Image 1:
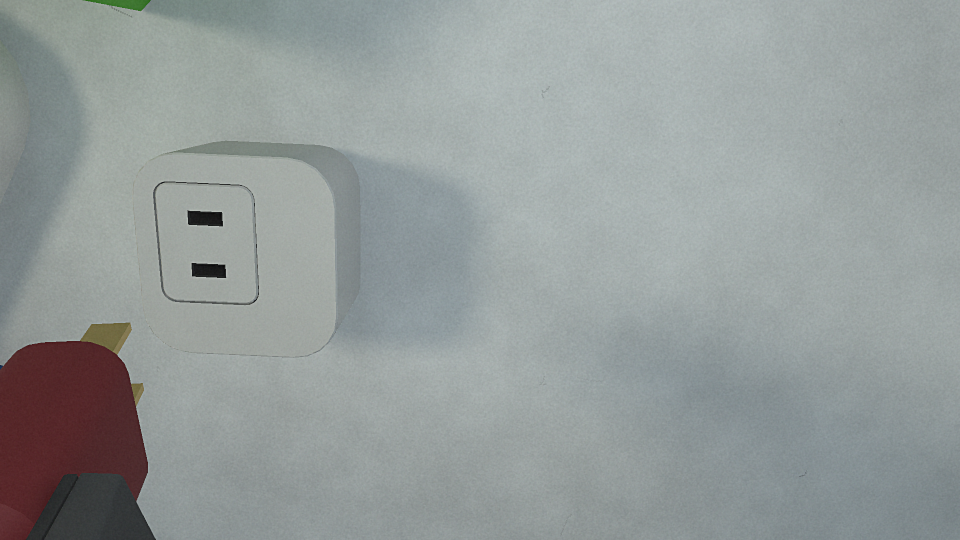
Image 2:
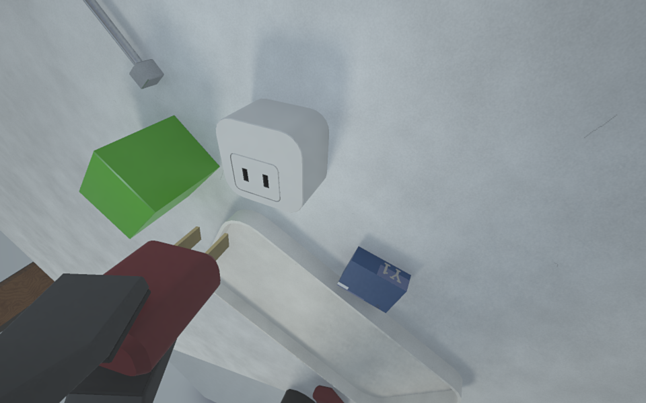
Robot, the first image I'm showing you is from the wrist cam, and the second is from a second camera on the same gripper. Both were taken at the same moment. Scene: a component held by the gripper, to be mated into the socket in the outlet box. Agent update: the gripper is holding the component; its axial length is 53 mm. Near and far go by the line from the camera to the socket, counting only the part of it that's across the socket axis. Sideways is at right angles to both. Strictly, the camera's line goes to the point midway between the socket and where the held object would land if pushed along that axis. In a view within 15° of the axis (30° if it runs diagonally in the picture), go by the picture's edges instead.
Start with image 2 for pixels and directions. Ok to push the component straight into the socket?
Not yet. Tilt the component's tail end 14° away from the camera, pivoting on its tip. Move the component 7 mm up in the image and 7 mm away from the camera. Then push it straight in.
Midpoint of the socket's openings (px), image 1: (207, 244)
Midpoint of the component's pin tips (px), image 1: (119, 356)
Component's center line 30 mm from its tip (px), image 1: (52, 473)
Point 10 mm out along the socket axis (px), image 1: (188, 255)
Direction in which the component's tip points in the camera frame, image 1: [-0.16, -0.43, 0.89]
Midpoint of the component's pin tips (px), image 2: (213, 235)
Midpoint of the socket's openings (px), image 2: (255, 178)
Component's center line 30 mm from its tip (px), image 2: (159, 287)
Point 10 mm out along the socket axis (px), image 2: (243, 188)
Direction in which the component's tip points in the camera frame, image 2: [0.24, -0.44, 0.86]
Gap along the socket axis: 44 mm
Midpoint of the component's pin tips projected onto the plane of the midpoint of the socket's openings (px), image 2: (271, 181)
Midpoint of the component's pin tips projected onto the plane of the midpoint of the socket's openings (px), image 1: (214, 285)

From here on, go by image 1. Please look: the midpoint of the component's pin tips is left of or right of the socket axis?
Right

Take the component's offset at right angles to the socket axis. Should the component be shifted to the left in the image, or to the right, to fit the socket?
It should be shifted to the left.
